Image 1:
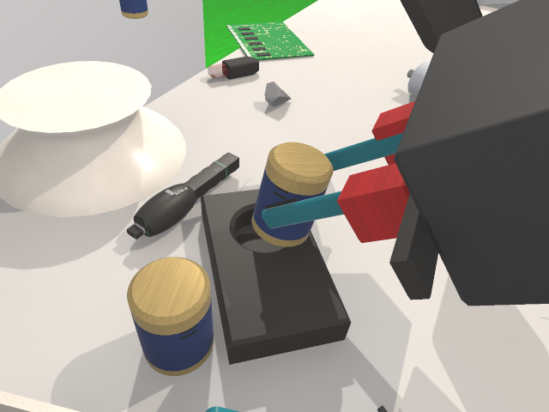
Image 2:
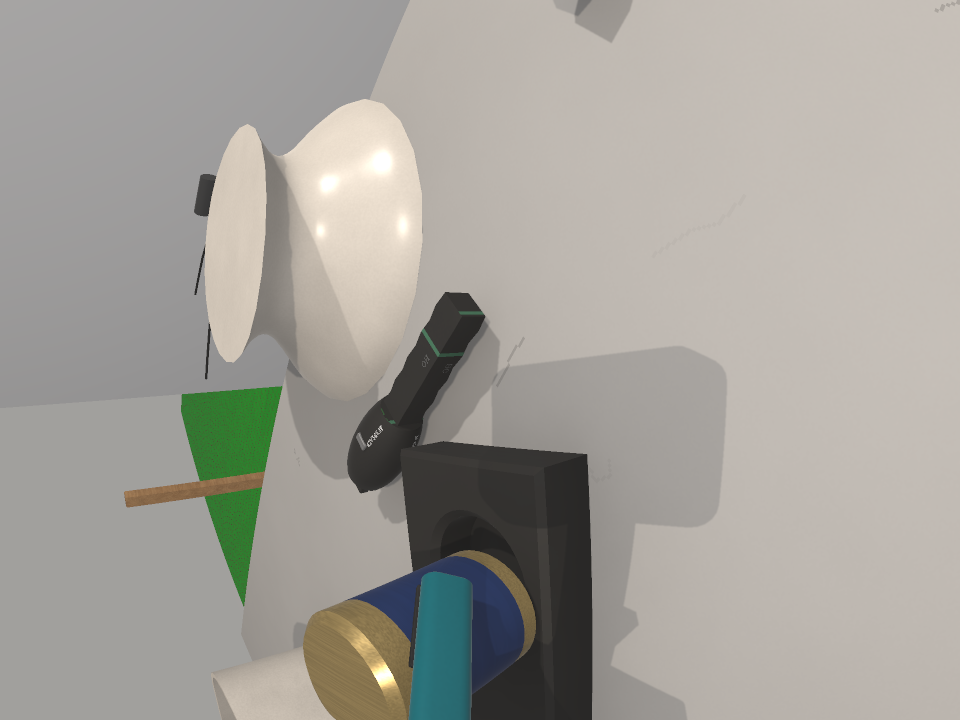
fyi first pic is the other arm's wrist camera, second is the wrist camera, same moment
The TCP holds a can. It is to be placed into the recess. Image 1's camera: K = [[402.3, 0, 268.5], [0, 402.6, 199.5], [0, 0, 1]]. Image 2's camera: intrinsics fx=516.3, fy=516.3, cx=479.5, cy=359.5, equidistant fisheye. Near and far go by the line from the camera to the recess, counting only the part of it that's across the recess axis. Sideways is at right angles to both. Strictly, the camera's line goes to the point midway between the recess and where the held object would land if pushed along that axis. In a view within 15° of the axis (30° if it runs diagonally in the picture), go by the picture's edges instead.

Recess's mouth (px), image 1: [264, 226]
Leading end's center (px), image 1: [279, 227]
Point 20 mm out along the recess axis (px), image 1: [266, 197]
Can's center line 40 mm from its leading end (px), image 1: [300, 164]
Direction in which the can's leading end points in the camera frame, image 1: [-0.21, 0.75, 0.63]
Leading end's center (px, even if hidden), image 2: [487, 605]
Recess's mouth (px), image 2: [473, 578]
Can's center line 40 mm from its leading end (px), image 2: [357, 678]
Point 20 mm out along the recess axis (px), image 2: [407, 604]
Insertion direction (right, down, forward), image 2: [0.74, -0.05, 0.67]
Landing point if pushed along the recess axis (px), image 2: [494, 601]
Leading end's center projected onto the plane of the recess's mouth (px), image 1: [279, 230]
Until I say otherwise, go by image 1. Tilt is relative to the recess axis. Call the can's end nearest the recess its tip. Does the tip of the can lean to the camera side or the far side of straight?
It leans to the camera side, by 3.2°.
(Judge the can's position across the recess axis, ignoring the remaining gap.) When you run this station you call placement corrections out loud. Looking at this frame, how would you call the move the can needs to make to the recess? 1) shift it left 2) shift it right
1
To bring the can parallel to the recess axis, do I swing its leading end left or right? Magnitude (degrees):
Right, 8.6 degrees
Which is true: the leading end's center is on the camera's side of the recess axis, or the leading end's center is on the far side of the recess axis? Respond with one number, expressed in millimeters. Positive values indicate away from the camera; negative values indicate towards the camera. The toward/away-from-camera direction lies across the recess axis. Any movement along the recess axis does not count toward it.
-2
